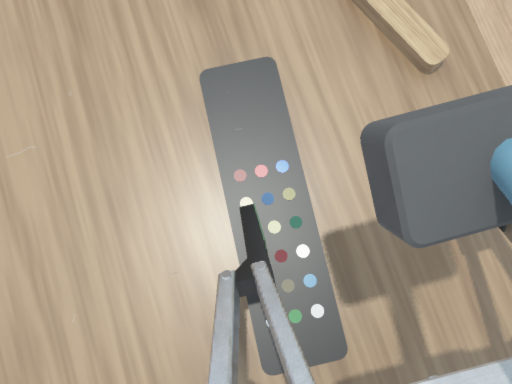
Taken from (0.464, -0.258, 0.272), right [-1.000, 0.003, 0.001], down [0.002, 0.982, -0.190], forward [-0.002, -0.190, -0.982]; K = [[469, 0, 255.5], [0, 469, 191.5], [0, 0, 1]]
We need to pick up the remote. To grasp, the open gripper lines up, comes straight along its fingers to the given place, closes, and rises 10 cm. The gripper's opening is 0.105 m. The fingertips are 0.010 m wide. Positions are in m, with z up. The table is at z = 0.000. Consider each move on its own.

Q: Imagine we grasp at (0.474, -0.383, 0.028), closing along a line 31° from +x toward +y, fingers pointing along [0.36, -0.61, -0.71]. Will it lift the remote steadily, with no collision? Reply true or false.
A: false

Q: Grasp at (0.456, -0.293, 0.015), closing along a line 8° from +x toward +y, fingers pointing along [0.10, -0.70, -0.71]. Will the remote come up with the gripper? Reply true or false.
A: true

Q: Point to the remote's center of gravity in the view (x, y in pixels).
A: (268, 208)

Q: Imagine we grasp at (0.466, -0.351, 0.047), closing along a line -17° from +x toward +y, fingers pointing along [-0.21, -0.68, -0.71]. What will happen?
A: The fingers miss it, and close on air.

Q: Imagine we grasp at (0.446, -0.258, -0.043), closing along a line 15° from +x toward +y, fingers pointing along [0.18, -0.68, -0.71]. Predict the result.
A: A finger hits the table on the way in.
